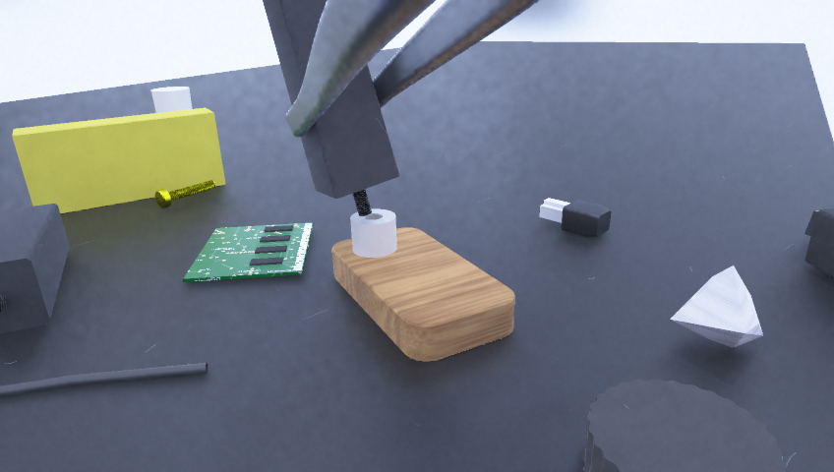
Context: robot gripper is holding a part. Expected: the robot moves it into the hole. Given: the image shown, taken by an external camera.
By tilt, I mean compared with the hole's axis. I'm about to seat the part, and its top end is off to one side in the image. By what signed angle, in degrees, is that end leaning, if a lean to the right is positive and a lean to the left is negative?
-12°
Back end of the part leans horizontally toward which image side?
Left
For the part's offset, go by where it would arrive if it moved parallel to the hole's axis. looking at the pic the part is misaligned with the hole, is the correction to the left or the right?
to the right
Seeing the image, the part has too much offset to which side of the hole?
The left
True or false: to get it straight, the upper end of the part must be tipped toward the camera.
True
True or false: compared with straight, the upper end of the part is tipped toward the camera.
False
